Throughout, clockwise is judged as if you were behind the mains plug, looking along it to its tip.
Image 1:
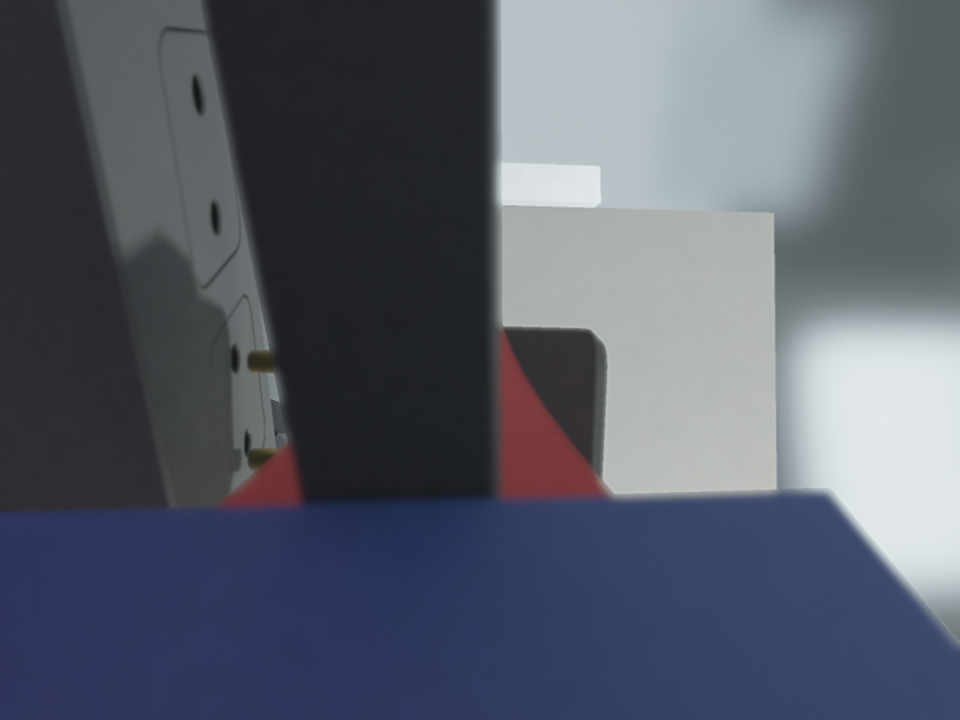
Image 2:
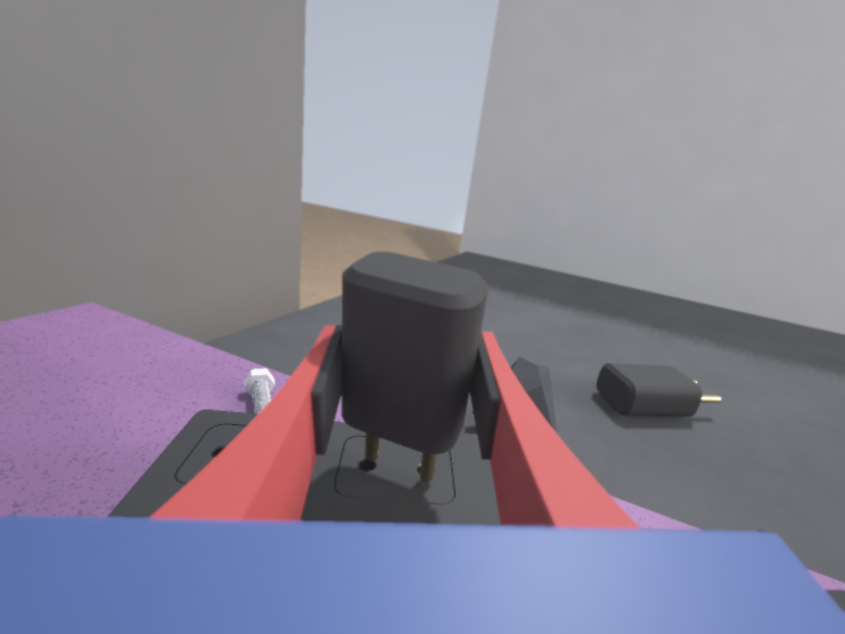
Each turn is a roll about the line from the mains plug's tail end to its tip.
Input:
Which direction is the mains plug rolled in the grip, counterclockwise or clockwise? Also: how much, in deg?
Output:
21.8° clockwise
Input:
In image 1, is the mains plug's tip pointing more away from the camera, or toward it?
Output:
Away
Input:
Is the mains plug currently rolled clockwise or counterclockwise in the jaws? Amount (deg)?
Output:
21.8° clockwise
